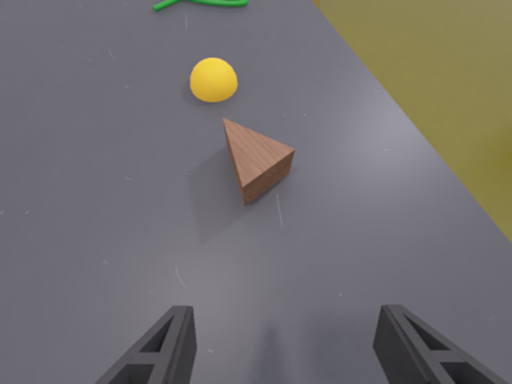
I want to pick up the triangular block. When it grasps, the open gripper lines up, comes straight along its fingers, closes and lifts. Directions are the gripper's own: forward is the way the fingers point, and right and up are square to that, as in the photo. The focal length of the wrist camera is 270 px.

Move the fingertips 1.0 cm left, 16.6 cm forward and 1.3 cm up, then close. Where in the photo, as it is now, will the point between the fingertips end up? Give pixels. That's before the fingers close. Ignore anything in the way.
[252, 156]

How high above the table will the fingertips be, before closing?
3.5 cm

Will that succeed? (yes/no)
no
